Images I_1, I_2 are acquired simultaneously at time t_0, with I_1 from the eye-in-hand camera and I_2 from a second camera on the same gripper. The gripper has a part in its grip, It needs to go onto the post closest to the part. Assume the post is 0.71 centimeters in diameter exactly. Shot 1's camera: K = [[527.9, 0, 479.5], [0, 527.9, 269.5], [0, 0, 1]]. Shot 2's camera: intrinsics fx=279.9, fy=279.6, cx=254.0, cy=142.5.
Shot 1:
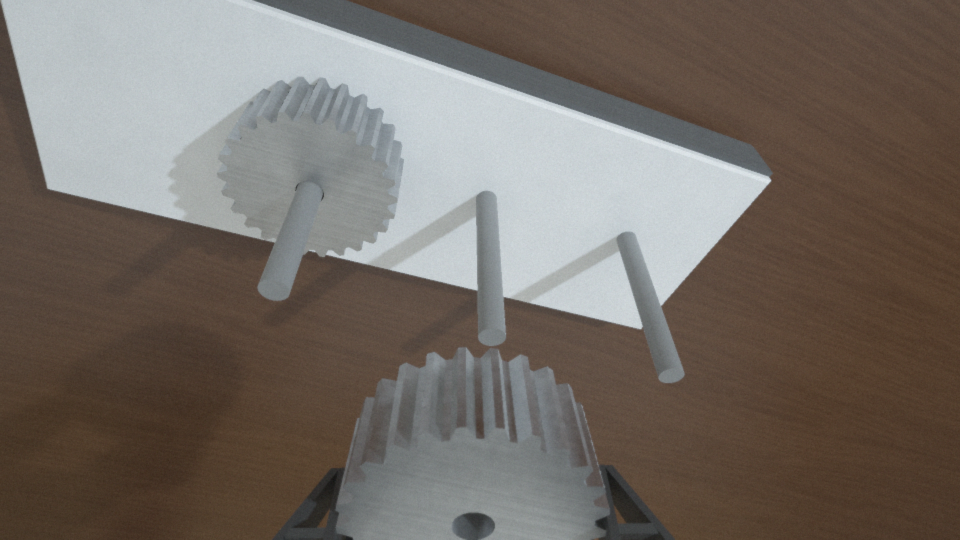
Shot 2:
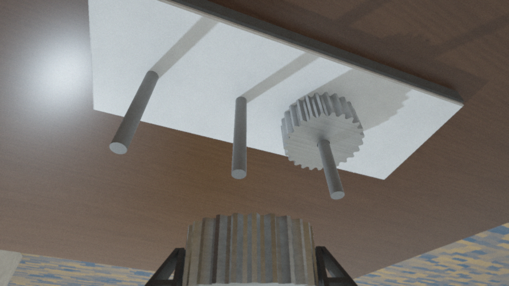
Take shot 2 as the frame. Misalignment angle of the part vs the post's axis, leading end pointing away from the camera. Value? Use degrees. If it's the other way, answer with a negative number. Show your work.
If it were straight, the part would be seen about 61° from end-on
It's seen about 76° from end-on
Its rear end leans 76 - 61 = 15° further from the camera, so its leading end points nearer to the camera
Final answer: -15
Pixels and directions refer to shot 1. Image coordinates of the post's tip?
(492, 337)
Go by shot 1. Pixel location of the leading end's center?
(471, 439)
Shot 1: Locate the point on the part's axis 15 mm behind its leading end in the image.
(472, 499)
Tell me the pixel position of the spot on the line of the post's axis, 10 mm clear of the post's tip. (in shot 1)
(493, 369)
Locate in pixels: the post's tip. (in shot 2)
(238, 174)
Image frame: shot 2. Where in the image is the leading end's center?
(250, 231)
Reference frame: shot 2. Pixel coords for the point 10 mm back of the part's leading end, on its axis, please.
(250, 257)
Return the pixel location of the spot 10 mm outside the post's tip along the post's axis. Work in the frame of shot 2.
(238, 191)
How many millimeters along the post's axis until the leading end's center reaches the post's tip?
28.8 mm
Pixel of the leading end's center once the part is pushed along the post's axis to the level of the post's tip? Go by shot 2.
(250, 175)
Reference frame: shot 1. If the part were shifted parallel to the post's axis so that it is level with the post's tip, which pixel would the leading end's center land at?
(471, 334)
